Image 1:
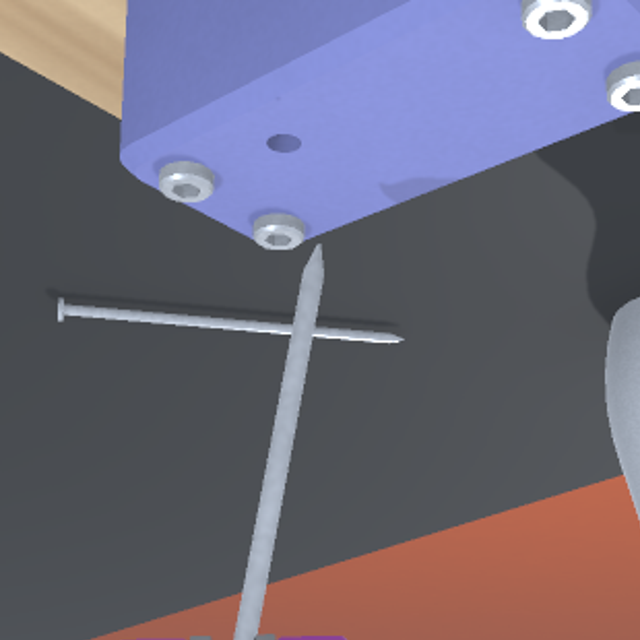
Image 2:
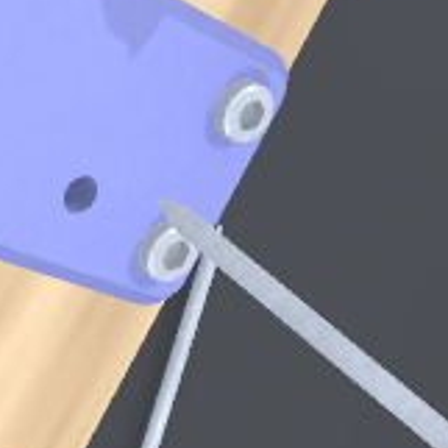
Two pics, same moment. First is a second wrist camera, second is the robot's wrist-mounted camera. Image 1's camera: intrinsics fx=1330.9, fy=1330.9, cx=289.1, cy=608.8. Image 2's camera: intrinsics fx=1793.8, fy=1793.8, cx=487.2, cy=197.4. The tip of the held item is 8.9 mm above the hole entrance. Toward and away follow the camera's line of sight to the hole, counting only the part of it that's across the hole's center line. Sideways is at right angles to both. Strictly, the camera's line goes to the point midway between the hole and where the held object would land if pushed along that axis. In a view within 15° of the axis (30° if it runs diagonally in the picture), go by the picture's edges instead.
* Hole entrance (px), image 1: (284, 143)
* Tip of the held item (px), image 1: (319, 243)
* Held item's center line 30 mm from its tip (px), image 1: (258, 566)
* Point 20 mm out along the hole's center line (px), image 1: (279, 354)
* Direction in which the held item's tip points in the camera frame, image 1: [0.18, -0.97, 0.19]
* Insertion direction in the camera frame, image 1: [0.02, -0.98, 0.19]
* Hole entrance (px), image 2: (80, 194)
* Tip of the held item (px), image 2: (157, 198)
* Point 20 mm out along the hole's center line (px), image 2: (245, 307)
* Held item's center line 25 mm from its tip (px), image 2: (391, 393)
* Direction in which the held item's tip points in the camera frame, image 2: [-0.71, -0.52, 0.48]
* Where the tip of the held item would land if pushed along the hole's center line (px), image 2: (86, 151)
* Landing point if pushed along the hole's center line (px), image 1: (320, 152)
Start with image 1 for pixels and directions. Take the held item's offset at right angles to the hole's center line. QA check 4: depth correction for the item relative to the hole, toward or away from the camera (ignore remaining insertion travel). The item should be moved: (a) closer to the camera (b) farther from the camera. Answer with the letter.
a
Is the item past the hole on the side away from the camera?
Yes
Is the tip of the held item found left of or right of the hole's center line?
Right
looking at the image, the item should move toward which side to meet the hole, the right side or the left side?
the left side
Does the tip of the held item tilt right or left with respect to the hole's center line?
Right
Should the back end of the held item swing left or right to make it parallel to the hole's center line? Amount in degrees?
Right, 9 degrees
